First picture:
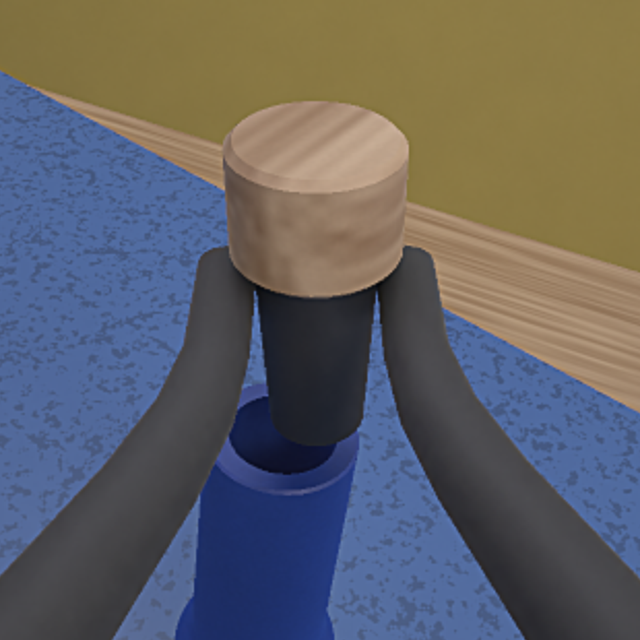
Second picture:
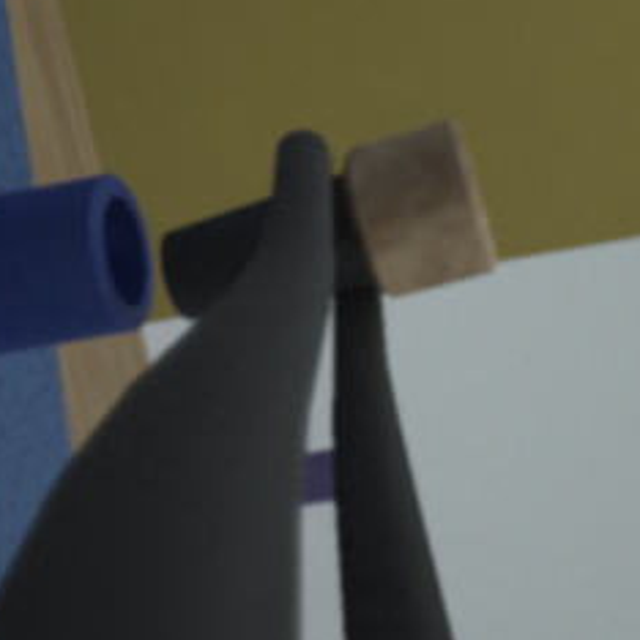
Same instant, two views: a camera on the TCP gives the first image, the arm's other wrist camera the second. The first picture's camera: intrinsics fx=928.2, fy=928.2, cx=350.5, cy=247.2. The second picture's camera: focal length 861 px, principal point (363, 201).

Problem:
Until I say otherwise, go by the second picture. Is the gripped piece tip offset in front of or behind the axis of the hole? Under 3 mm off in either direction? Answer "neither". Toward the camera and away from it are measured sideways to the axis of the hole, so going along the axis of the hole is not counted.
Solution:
neither

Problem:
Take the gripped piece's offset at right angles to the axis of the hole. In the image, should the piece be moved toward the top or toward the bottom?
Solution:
Top

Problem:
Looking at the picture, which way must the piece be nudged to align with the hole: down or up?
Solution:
Up

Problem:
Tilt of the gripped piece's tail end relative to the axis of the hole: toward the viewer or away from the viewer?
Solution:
toward

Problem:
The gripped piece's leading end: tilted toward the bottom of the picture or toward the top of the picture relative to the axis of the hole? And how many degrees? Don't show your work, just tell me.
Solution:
down, 5.2°

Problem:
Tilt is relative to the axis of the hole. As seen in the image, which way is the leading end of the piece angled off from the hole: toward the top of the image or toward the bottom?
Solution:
bottom
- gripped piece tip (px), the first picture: (317, 411)
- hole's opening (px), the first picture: (283, 432)
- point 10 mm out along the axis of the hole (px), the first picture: (290, 380)
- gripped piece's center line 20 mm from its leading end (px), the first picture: (316, 294)
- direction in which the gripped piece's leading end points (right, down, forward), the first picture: [-0.02, 0.83, 0.56]
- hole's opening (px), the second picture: (126, 251)
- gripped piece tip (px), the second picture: (180, 276)
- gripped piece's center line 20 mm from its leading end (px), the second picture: (318, 237)
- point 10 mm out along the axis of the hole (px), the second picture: (197, 238)
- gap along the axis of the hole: 6.8 mm
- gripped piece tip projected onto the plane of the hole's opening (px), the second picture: (133, 284)
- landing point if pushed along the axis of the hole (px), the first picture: (311, 446)
